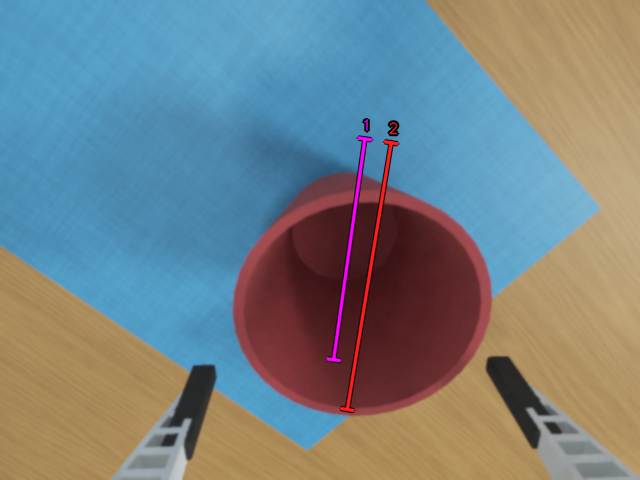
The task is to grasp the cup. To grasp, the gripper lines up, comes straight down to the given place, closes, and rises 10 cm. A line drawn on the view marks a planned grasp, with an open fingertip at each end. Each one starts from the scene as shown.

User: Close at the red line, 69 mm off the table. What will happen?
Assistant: It's held firmly, and lifts cleanly.

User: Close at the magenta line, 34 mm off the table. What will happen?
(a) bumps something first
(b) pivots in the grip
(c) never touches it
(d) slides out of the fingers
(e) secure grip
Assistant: e
